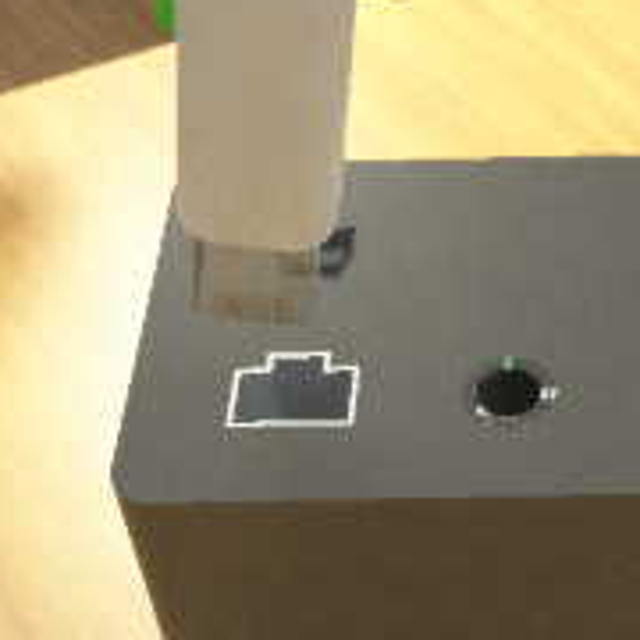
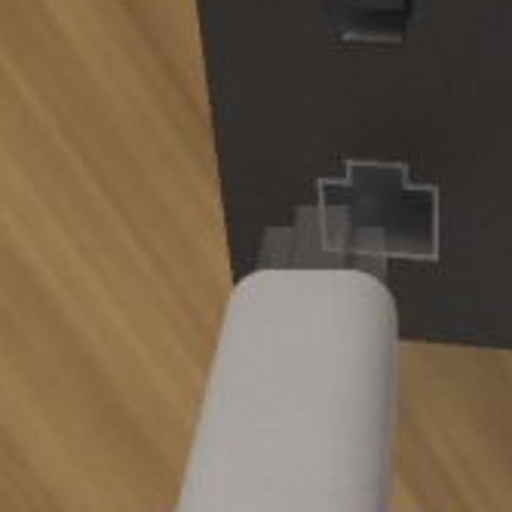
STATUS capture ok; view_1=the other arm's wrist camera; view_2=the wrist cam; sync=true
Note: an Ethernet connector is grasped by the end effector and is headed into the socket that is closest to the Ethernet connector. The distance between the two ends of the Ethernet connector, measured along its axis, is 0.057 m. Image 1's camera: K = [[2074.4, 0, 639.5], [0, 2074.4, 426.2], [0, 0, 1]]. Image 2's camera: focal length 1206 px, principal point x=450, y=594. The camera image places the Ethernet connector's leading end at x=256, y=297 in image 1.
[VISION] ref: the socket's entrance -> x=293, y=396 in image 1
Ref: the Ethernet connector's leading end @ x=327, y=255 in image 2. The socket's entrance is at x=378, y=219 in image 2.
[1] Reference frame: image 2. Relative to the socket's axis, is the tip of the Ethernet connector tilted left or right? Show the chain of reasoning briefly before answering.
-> Tip at x=327, y=255
30 mm back along its center line: x=301, y=436
If it were straight, that would be at x=228, y=409
The difference has a component of 68.1 px right
At about 11.76 px/mm, that's 68.1 / 11.76 = 5.8 mm
Its back end leans asin(5.8 / 30) = 11° that way, so its tip points left
Final answer: left
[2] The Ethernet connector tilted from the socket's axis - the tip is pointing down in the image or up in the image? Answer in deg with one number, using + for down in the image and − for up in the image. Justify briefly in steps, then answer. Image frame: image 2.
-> Tip at x=327, y=255
30 mm back along its center line: x=301, y=436
If it were straight, that would be at x=228, y=409
The difference has a component of 24.2 px down in the image
At about 10.54 px/mm, that's 24.2 / 10.54 = 2.3 mm
Its back end leans asin(2.3 / 30) = 4° that way, so its tip points up in the image
Final answer: -4
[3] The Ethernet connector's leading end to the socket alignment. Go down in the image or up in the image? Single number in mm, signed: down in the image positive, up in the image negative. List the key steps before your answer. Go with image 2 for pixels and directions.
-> Tip at x=327, y=255, socket at x=378, y=219
Gap along the axis ≈ 13.2 mm
Pushed straight in, it lands at x=360, y=204
Its miss has a component of 13.4 px up in the image
Scale that way ≈ 8.94 px/mm
Offset = 13.4 / 8.94 = 1.5 mm
Final answer: 1.5
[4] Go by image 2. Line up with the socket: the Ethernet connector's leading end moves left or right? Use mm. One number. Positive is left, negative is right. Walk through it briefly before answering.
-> Tip at x=327, y=255, socket at x=378, y=219
Gap along the axis ≈ 13.2 mm
Pushed straight in, it lands at x=360, y=204
Its miss has a component of 17.8 px left
Scale that way ≈ 8.96 px/mm
Offset = 17.8 / 8.96 = 2.0 mm
Final answer: -2.0
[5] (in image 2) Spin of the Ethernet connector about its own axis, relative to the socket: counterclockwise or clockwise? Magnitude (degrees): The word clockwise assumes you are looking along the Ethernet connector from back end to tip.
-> 1° clockwise
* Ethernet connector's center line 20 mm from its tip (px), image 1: x=261, y=159
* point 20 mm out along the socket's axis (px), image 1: x=263, y=258
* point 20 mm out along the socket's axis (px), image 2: x=329, y=301
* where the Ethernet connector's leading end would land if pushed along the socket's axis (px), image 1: x=276, y=386
